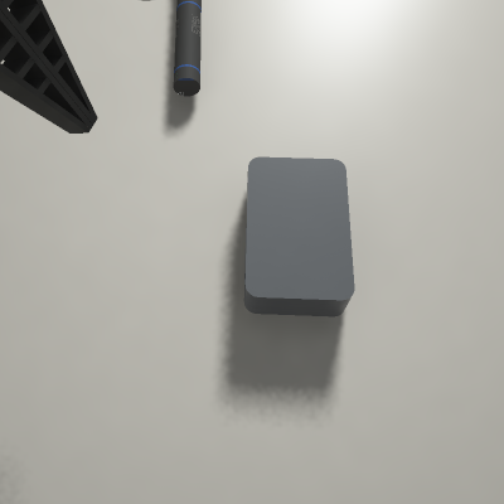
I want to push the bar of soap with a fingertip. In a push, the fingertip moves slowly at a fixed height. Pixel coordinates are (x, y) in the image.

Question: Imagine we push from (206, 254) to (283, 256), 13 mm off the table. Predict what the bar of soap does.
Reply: It slides, and turns counterclockwise by about 20° (seen from above).

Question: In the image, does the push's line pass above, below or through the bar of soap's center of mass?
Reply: Below it

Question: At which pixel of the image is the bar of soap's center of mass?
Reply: (295, 234)

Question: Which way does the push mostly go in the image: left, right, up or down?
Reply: right
